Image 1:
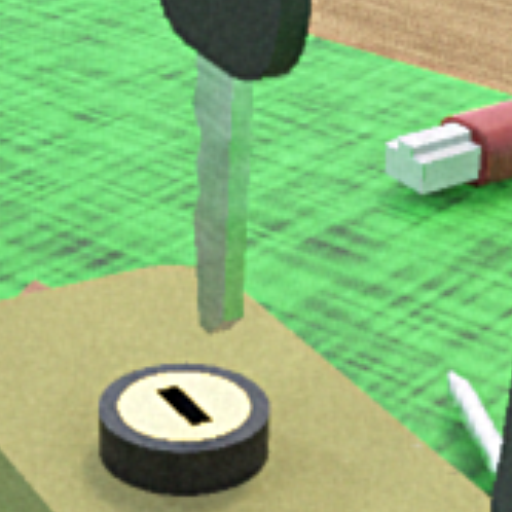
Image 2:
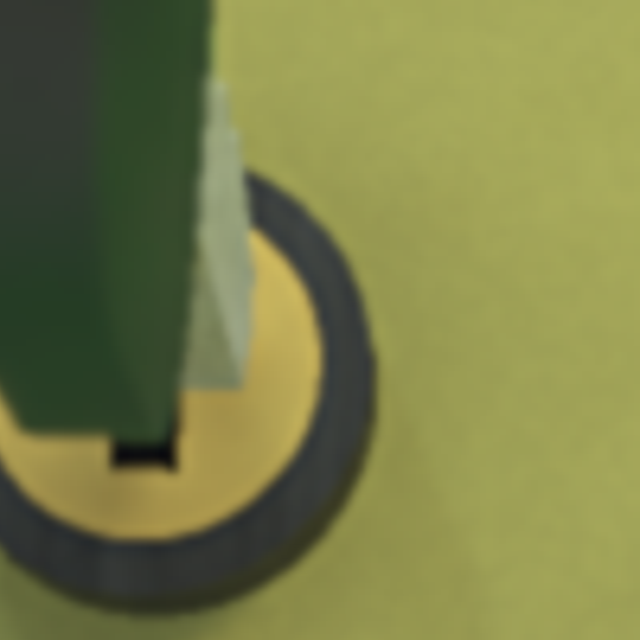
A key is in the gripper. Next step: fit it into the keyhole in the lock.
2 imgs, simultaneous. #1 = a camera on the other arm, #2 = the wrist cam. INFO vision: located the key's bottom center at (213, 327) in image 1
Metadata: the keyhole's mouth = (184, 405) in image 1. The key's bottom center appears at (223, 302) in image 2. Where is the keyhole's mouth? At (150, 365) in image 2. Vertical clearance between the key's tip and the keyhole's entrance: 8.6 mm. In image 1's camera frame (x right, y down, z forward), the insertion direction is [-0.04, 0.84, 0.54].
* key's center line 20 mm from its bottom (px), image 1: (219, 155)
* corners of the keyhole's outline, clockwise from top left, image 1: (153, 390), (177, 384), (215, 421), (191, 427)
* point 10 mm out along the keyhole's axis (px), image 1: (184, 325)
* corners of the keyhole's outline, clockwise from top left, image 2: (123, 262), (191, 263), (178, 472), (108, 471)
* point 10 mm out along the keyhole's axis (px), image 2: (122, 304)
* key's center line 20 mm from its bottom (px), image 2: (182, 151)
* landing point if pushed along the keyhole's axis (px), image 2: (241, 354)
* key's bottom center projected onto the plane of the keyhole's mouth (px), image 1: (212, 395)
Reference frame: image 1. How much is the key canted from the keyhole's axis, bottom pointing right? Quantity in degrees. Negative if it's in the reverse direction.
-1
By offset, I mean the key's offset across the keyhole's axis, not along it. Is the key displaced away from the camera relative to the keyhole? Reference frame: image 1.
Yes
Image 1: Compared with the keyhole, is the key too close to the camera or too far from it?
Too far
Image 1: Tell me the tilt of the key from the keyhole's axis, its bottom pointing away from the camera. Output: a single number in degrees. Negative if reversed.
0
